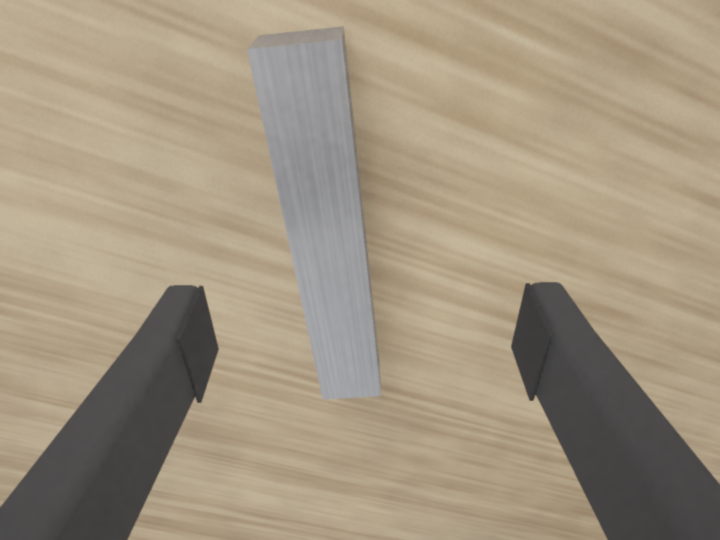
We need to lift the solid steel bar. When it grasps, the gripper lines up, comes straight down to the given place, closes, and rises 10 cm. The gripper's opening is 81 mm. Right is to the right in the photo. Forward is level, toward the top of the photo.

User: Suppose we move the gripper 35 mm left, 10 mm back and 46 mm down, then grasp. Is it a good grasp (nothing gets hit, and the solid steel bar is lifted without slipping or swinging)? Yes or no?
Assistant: Yes
